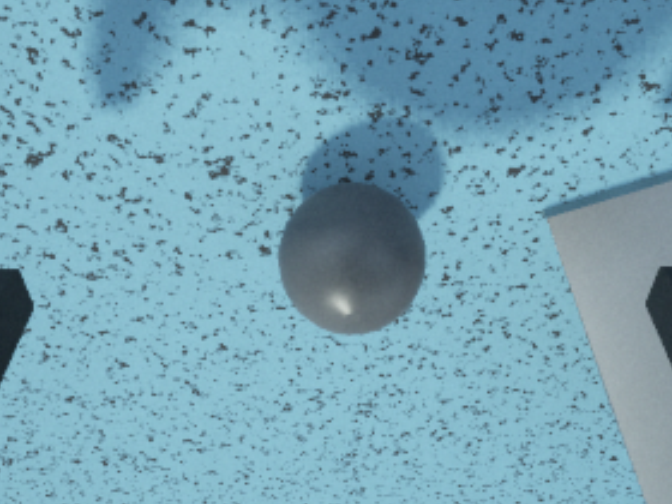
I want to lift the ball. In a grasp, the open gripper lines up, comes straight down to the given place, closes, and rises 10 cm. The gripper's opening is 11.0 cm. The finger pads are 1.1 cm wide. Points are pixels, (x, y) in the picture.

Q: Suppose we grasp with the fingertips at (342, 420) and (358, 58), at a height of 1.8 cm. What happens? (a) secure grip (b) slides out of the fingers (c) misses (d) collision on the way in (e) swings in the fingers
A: a
